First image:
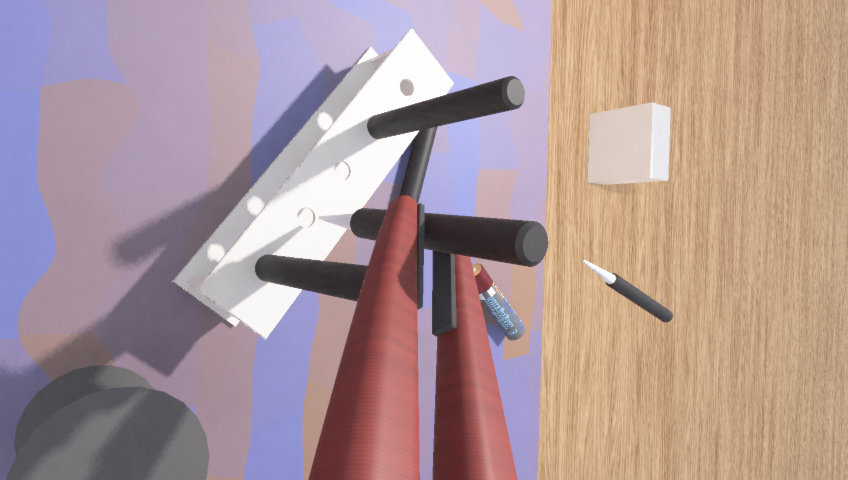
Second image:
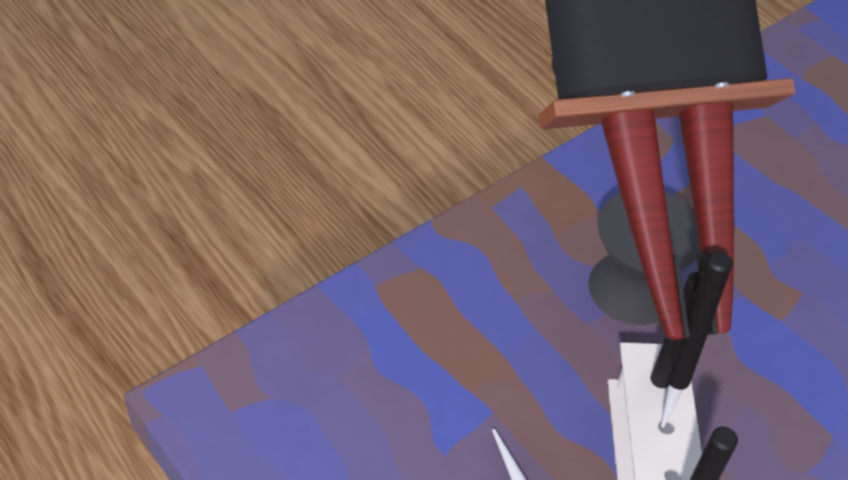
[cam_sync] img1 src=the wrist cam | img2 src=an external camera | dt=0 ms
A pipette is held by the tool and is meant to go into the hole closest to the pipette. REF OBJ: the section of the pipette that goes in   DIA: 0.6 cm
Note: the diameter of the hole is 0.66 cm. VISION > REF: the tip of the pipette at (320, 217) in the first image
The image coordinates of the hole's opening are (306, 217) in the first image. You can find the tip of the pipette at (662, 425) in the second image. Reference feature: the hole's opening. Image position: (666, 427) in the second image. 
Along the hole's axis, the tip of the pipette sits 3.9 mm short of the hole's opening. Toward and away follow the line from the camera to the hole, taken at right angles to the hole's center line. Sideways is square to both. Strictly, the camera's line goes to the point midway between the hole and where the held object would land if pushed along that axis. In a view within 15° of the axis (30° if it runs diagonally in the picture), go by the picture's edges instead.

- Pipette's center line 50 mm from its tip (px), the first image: (402, 227)
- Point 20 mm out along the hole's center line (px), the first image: (335, 216)
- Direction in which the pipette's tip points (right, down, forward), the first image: [-0.56, -0.09, 0.82]
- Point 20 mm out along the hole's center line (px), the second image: (677, 400)
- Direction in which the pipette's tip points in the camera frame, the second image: [-0.05, 0.67, 0.74]
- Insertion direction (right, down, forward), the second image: [-0.06, 0.62, 0.78]
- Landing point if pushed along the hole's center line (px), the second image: (660, 431)
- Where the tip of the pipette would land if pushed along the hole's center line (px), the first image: (314, 217)
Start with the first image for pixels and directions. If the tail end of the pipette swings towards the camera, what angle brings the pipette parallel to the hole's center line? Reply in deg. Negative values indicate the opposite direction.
-2.6
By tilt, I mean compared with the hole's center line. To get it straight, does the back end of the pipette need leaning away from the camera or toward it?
Away from the camera
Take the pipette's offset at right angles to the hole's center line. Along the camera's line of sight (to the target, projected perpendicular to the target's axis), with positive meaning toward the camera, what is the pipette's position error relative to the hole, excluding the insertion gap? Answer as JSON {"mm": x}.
{"mm": -3.0}
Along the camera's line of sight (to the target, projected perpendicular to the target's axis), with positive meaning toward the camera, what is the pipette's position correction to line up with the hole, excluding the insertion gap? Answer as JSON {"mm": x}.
{"mm": 3.0}
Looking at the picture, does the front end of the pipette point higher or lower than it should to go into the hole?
higher
